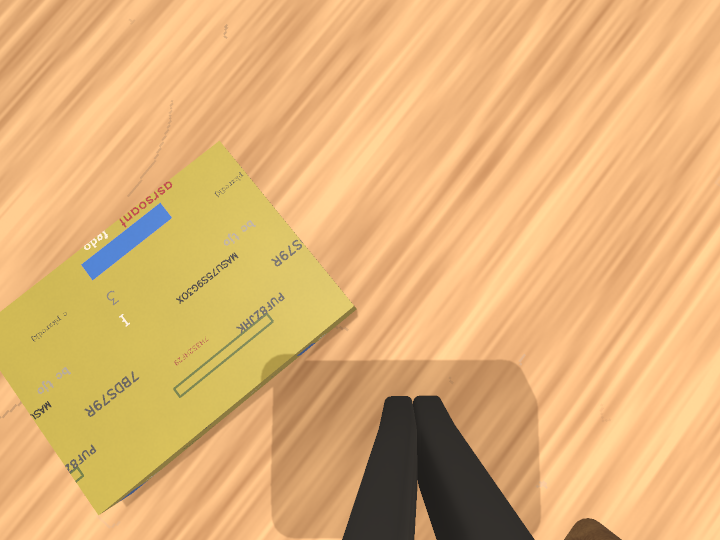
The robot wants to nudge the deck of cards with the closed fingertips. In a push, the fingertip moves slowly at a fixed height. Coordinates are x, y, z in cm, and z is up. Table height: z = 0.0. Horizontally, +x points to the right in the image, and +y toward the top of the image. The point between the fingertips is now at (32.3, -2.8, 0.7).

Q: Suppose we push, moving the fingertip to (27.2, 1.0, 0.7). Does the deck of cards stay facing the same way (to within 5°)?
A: No

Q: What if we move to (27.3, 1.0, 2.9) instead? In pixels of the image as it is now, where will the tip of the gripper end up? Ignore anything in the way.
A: (236, 305)
